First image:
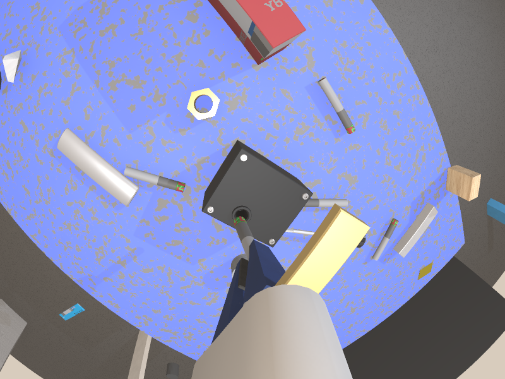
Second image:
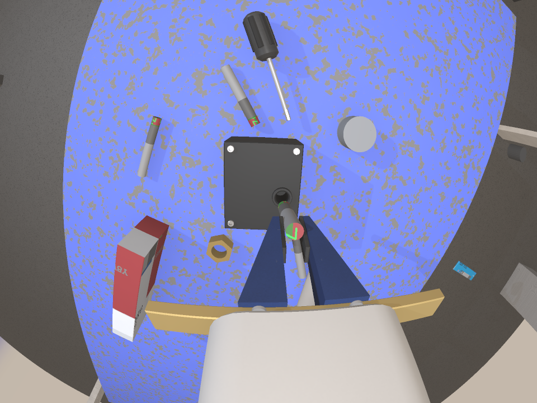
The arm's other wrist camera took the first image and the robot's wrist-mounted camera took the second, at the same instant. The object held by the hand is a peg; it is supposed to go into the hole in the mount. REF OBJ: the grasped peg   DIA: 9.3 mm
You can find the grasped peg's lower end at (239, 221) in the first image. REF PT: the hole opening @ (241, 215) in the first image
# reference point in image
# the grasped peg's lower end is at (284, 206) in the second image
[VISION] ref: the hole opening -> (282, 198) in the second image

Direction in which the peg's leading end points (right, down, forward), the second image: [-0.02, -0.18, 0.98]
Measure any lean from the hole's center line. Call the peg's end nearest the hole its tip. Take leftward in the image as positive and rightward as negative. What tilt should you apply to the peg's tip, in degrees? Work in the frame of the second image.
-2°
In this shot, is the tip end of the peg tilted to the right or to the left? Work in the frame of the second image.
It's tilted to the left.
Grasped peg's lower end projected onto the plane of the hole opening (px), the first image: (238, 215)
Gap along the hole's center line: 11.9 mm
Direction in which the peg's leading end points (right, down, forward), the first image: [-0.27, -0.41, 0.87]
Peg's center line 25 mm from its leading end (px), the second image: (287, 214)
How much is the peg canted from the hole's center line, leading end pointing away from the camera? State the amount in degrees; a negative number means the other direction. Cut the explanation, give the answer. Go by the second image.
9
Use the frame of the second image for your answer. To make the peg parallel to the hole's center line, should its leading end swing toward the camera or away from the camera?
Toward
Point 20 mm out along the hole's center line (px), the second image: (284, 207)
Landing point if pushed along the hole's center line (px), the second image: (283, 201)
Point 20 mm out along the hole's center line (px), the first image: (244, 227)
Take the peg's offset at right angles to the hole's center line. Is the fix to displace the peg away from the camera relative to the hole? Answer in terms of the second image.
No
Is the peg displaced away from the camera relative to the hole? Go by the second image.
Yes
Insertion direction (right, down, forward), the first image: [-0.13, -0.33, 0.94]
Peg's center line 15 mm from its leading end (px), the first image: (244, 232)
